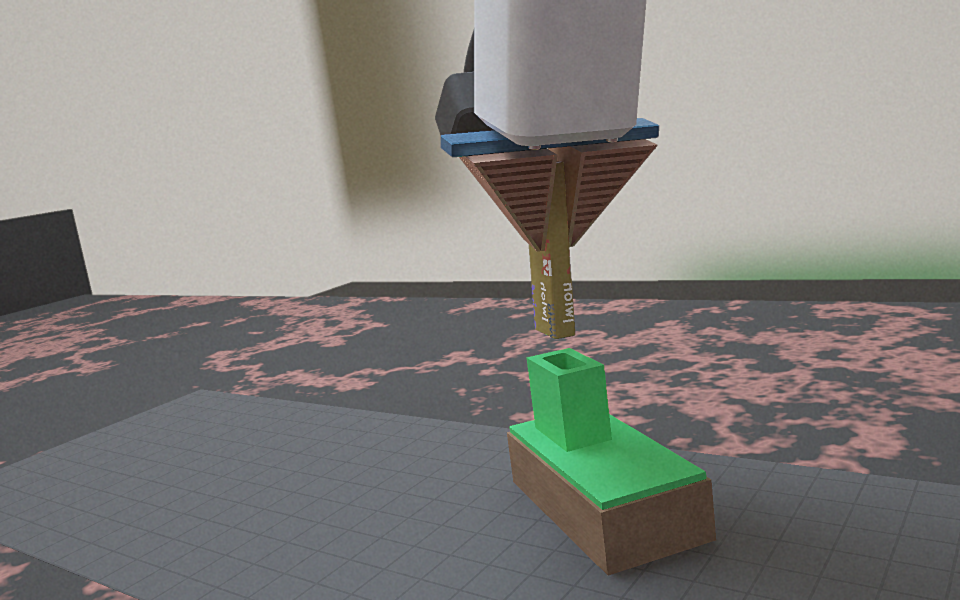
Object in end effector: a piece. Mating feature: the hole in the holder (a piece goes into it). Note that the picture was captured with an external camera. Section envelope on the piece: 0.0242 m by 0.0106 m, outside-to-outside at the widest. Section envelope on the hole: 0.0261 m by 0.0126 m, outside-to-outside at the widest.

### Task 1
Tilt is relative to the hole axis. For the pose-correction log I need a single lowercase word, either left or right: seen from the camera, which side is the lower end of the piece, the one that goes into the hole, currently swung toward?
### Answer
left
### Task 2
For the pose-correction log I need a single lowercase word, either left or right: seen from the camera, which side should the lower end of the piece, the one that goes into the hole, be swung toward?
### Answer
right
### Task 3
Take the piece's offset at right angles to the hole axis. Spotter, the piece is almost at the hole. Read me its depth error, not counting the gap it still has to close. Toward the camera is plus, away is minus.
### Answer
+9.4 mm
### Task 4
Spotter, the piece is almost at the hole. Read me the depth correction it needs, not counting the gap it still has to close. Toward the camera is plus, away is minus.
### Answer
-9.4 mm
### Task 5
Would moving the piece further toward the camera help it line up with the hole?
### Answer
No
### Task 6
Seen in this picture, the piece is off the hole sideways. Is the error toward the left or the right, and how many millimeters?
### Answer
Toward the left, 2.6 mm
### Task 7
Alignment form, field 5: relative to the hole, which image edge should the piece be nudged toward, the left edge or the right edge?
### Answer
Right edge
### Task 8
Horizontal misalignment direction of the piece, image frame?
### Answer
left
